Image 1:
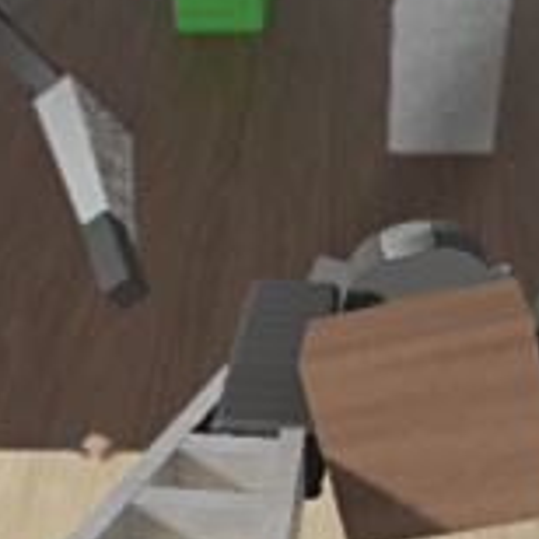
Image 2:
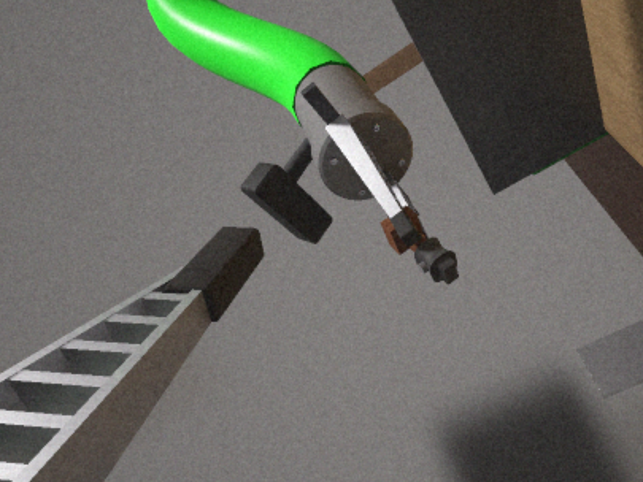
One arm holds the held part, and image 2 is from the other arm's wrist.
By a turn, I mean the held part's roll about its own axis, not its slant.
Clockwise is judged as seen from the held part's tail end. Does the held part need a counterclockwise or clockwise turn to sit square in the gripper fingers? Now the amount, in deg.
15° clockwise
